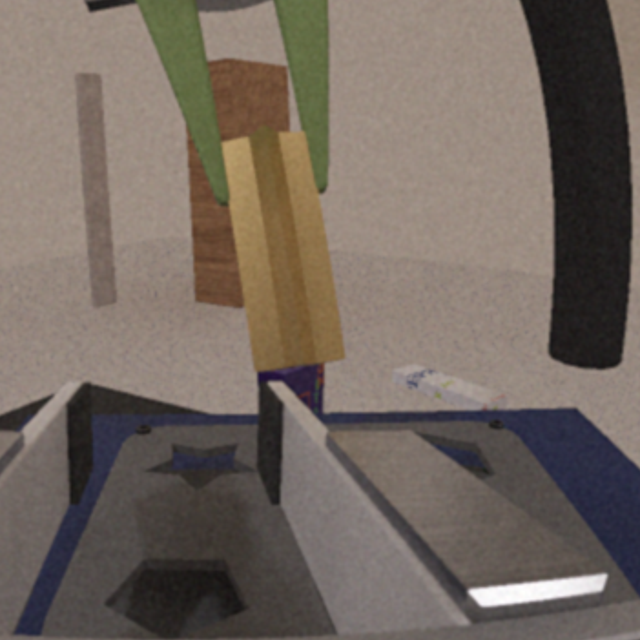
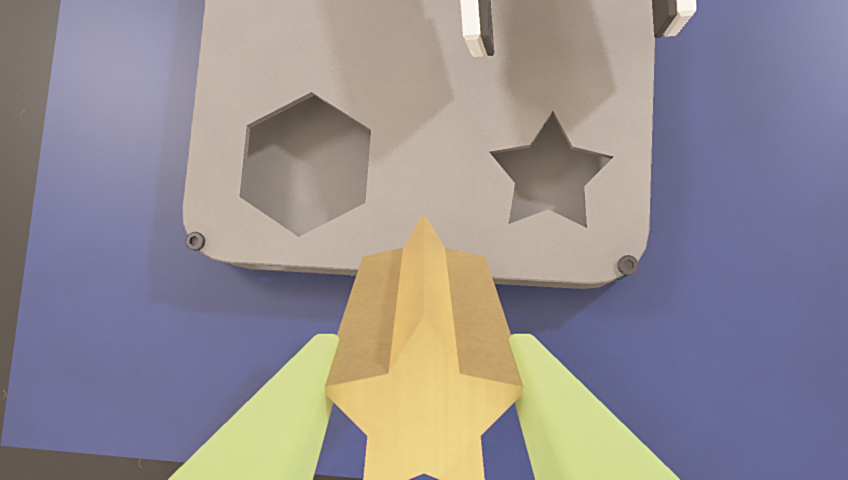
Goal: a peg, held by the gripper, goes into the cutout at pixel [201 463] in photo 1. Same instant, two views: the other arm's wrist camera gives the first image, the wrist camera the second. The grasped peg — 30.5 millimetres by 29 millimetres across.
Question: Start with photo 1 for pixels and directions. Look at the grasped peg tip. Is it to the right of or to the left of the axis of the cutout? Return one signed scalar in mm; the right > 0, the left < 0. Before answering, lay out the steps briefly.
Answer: Tip at (299,366), cutout at (201,463)
Gap along the axis ≈ 20.0 mm
Pushed straight in, it lands at (298,421)
Its miss has a component of 97.0 px to the right
Scale that way ≈ 3.1 px/mm
Offset = 97.0 / 3.1 = 31.3 mm
So: 31.3

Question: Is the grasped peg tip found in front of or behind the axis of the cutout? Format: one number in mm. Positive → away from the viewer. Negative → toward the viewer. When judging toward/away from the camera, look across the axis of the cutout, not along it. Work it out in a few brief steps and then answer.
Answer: Photo 1: tip at (299,366), cutout at (201,463)
Photo 2: tip at (424,275), cutout at (549,173)
Let g be the gap along the axis, d the offset away from photo 1's camera, and s the offset to the right in photo 1
s ≈ 31.3 mm
In photo 1 it looks 30.5 mm out along the axis: 0.9 g + 0.44 d - 0.04 s = 30.5
In photo 2 it looks -31.9 mm out along the axis: 0.23 g - 0.95 d - 0.21 s = -31.9
Solving: g = 19.9 mm, d = 31.5 mm
So: 31.5

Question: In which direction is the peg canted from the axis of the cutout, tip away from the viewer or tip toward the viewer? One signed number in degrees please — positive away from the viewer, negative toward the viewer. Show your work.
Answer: If it were straight, the peg would be seen about 72° from end-on
It's seen about 92° from end-on
Its back end leans 92 - 72 = 20° away from the viewer, so its tip points toward the viewer
So: -20

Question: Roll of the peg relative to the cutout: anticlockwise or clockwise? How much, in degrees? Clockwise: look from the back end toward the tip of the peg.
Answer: Anticlockwise, 3°
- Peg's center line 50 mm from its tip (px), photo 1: (276,221)
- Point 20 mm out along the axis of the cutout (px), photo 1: (199,401)
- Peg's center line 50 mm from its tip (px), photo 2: (424,347)
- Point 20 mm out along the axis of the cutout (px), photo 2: (554,156)
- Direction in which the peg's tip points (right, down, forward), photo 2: [0.00, -0.22, 0.98]
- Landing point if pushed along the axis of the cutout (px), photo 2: (431,281)
